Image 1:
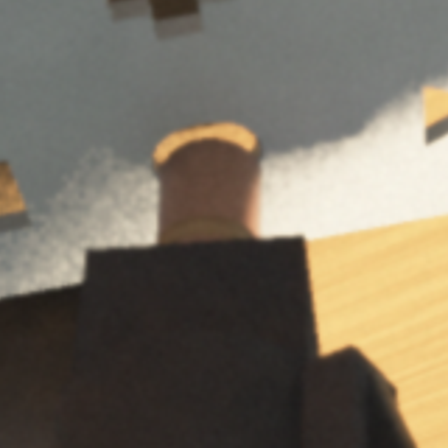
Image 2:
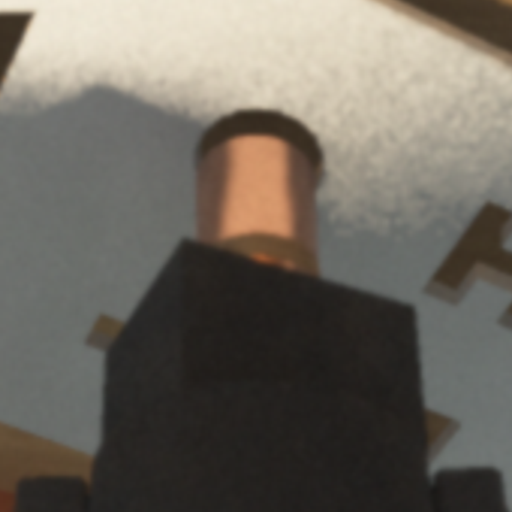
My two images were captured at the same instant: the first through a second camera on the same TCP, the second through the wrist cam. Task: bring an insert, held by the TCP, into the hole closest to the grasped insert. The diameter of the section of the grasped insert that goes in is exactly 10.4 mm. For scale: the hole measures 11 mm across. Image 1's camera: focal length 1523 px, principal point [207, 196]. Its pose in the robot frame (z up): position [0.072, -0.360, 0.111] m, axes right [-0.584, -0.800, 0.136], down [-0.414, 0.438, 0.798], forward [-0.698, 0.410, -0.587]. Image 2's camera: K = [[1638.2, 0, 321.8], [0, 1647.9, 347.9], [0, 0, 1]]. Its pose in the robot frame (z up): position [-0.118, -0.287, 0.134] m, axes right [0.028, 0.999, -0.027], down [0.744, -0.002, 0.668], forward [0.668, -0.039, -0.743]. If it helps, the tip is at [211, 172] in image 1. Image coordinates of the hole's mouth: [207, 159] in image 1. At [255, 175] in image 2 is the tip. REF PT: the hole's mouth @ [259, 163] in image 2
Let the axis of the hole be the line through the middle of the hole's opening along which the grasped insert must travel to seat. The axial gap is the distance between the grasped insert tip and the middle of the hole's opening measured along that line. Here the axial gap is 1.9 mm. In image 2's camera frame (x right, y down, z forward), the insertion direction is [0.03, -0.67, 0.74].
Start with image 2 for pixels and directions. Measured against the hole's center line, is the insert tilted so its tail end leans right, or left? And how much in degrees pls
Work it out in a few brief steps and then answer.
Tip at [255, 175]
30 mm back along its center line: [260, 471]
If it were straight, that would be at [231, 420]
The difference has a component of 34.3 px right
At about 13.46 px/mm, that's 34.3 / 13.46 = 2.5 mm
Its tail end leans asin(2.5 / 30) = 5° that way, so its tip points left
Answer: right, 5 deg

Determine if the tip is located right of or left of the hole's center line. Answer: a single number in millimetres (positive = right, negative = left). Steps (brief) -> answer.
Tip at [255, 175], hole at [259, 163]
Gap along the axis ≈ 1.9 mm
Pushed straight in, it lands at [256, 163]
Its miss has a component of 3.3 px left
Scale that way ≈ 11.45 px/mm
Offset = 3.3 / 11.45 = 0.3 mm
Answer: -0.3

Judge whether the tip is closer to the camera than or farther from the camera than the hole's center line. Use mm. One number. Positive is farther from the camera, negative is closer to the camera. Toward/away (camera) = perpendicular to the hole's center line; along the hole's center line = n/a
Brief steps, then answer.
Image 2: tip at [255, 175], hole at [259, 163]
Image 1: tip at [211, 172], hole at [207, 159]
Let g be the gap along the axis, d the offset away from image 2's camera, and s the offset to the right in image 2
s ≈ -0.3 mm
In image 2 it looks 1.1 mm out along the axis: 0.58 g + 0.81 d = 1.1
In image 1 it looks 1.4 mm out along the axis: 0.8 g - 0.56 d + 0.23 s = 1.4
Solving: g = 1.9 mm, d = 0.0 mm
Answer: 0.0

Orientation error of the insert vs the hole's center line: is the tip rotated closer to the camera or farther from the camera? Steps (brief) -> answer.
If it were straight, the insert would be seen about 36° from end-on
It's seen about 47° from end-on
Its tail end leans 47 - 36 = 11° farther from the camera, so its tip points closer to the camera
Answer: closer
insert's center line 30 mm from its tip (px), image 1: [201, 414]
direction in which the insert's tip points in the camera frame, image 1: [0.03, -0.72, 0.69]
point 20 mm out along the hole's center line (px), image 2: [245, 313]
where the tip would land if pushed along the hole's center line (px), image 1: [209, 157]
